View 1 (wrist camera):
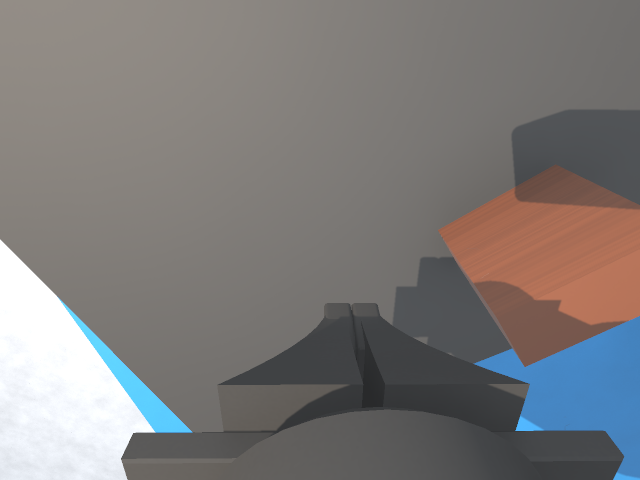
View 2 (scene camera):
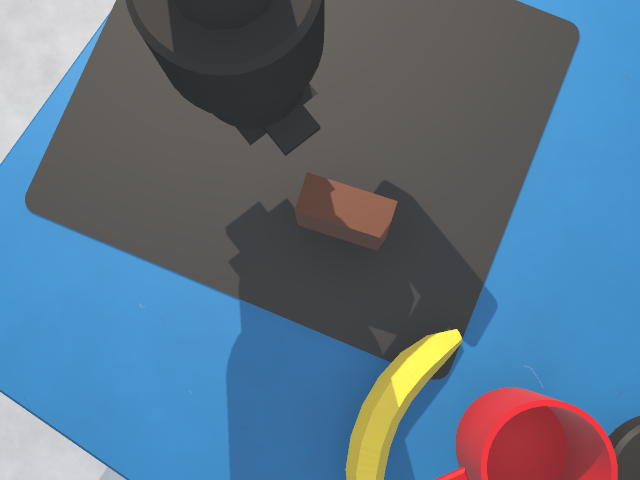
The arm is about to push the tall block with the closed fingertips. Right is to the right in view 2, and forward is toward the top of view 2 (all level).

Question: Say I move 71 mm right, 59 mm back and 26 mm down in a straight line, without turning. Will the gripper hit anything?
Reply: Yes.
